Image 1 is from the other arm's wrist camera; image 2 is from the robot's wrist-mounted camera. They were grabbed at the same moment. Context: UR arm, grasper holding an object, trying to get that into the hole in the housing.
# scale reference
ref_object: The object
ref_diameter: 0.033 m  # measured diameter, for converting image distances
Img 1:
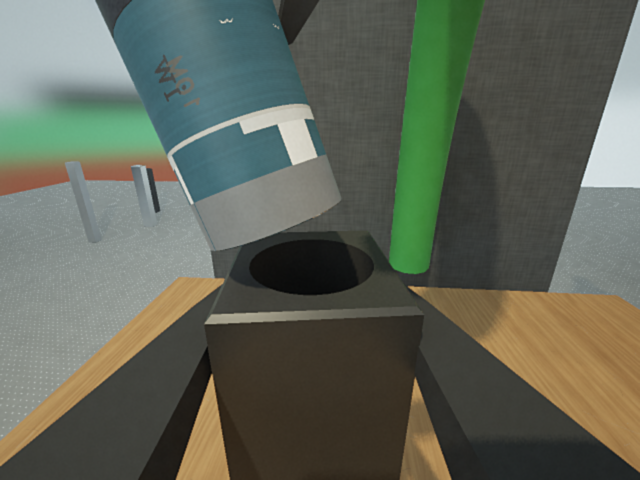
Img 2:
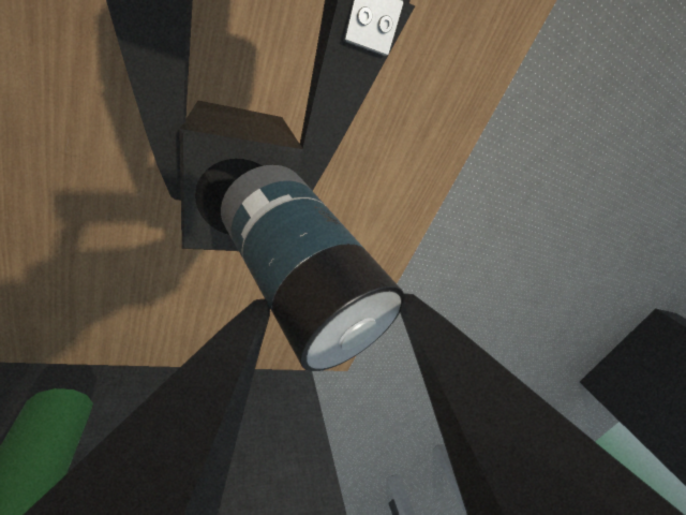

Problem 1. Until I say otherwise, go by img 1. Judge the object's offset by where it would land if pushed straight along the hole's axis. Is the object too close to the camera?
Yes.
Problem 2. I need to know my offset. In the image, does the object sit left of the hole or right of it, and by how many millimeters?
Left of it, 8.4 mm
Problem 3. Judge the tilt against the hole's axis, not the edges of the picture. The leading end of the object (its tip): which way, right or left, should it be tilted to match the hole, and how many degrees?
Left, 19°
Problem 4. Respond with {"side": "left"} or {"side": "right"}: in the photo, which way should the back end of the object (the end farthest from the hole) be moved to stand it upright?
{"side": "right"}
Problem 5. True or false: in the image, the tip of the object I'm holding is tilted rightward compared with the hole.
True
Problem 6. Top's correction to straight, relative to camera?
9° toward the camera.
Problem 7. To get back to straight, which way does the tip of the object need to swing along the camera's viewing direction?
Away from the camera
